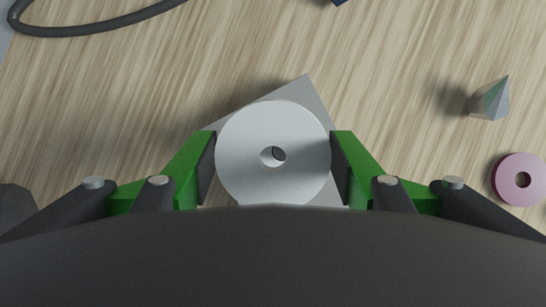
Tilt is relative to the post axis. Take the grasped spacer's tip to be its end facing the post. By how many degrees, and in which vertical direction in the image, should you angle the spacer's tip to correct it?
16.1° down
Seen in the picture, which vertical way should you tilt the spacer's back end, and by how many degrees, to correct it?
Up, 16.1°
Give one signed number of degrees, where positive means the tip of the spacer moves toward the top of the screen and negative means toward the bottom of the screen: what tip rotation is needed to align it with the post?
-16.1
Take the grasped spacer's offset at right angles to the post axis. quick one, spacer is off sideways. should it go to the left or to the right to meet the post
to the right
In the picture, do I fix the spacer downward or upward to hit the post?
Fix it upward in the picture.
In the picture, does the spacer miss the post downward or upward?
It misses downward in the picture.
